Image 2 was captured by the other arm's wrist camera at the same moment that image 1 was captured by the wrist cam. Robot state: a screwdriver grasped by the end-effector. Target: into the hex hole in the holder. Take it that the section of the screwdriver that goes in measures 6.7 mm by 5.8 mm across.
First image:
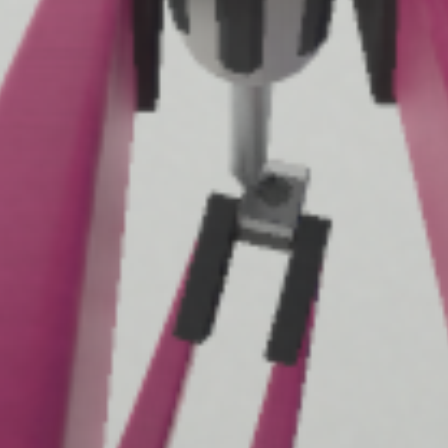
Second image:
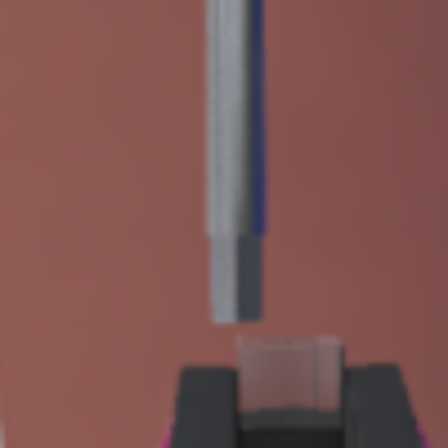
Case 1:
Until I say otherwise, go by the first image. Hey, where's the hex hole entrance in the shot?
(274, 191)
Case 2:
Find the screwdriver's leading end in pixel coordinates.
(248, 171)
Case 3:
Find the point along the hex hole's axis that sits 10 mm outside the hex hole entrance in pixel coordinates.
(276, 177)
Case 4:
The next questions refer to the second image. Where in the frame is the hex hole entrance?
(289, 340)
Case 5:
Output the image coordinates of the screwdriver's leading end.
(238, 321)
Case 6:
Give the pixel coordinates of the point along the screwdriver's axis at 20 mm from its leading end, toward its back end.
(237, 147)
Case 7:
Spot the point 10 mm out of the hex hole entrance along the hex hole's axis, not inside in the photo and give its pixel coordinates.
(288, 252)
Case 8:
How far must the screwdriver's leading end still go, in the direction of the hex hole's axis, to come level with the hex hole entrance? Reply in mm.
2.1 mm
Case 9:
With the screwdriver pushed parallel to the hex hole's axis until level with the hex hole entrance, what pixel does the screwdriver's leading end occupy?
(238, 339)
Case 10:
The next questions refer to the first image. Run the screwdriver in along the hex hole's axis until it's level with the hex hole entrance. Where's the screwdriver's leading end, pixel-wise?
(248, 174)
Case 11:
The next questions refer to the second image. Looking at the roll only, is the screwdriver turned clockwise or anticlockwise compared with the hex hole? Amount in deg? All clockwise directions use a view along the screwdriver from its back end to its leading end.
Hard to tell from this view: probably between 11° clockwise and 20° anticlockwise. I'd look again from closer, or from another side.
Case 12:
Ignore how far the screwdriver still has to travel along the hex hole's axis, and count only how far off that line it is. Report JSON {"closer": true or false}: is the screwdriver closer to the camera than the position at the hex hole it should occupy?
{"closer": false}
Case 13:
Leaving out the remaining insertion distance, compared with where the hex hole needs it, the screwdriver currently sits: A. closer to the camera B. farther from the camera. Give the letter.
B
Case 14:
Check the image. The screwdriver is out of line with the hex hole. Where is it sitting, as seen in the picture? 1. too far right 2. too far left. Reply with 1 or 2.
2
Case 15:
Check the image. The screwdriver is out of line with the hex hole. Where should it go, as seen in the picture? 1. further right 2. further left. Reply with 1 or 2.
1
